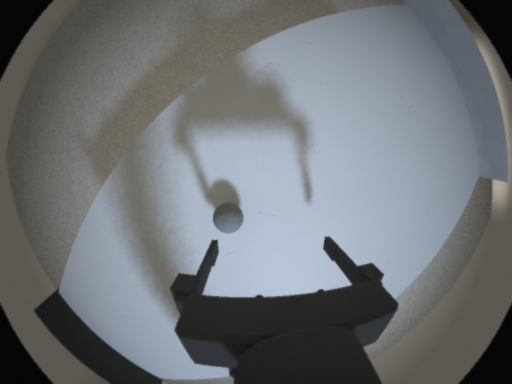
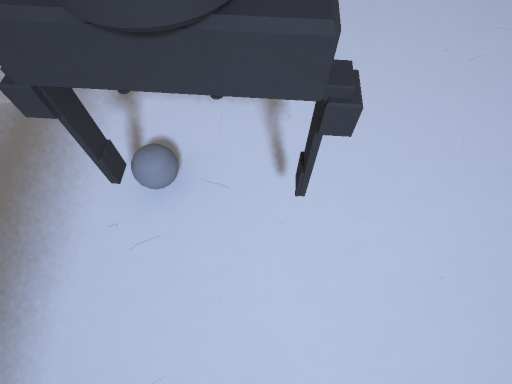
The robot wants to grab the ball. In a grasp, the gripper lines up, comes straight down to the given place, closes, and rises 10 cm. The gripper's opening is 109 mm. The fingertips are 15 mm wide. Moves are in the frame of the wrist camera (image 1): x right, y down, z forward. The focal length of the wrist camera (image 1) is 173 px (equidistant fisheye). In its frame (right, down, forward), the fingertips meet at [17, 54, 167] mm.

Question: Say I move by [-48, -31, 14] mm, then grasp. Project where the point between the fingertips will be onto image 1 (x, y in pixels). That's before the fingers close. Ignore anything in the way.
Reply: [226, 213]

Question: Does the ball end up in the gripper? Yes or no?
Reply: Yes

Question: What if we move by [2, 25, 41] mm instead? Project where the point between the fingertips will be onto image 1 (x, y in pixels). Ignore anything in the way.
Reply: [271, 254]

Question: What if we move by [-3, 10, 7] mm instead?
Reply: [268, 253]

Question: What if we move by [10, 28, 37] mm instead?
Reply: [277, 257]

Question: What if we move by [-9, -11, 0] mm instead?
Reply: [264, 235]
